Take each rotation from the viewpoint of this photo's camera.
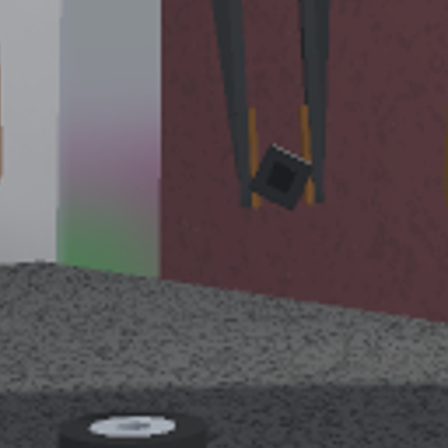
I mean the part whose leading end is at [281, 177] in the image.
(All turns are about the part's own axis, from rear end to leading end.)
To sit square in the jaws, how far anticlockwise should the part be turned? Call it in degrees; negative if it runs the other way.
30
